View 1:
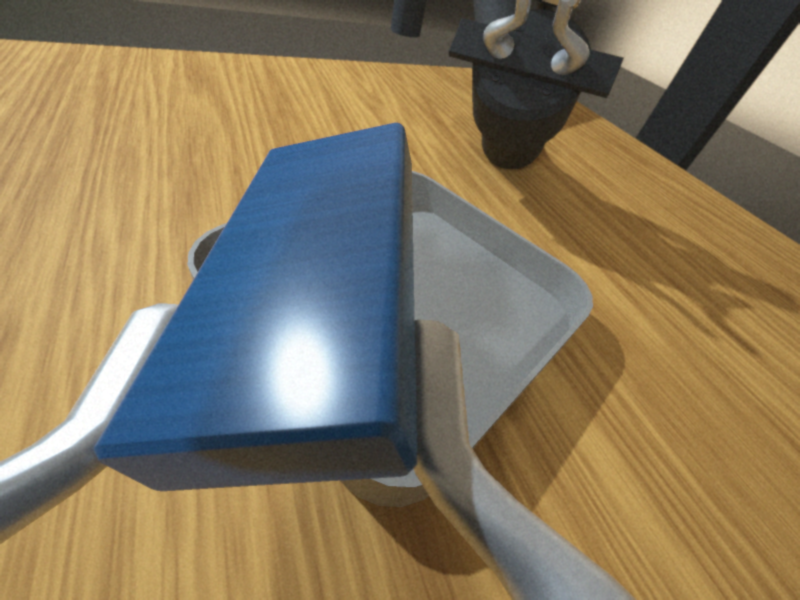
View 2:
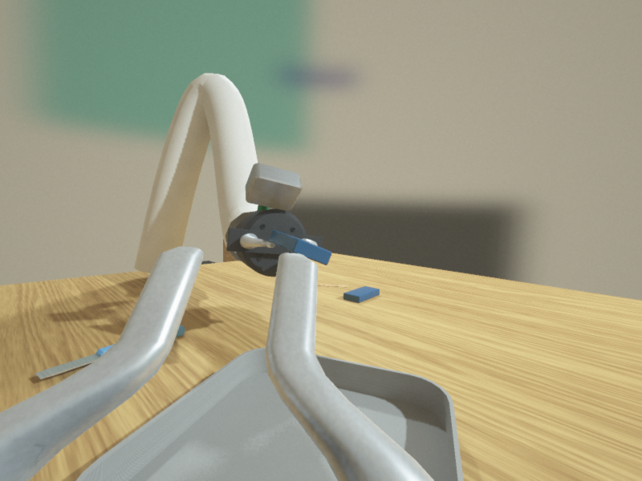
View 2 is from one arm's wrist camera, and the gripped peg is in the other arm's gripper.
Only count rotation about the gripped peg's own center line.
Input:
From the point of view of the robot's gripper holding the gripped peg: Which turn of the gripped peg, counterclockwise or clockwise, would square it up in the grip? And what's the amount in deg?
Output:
Clockwise, 16°
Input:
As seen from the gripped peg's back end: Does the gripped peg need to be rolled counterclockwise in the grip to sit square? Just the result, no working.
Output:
No
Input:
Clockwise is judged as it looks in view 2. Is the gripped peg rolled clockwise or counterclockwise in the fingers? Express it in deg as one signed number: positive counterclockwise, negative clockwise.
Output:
-16
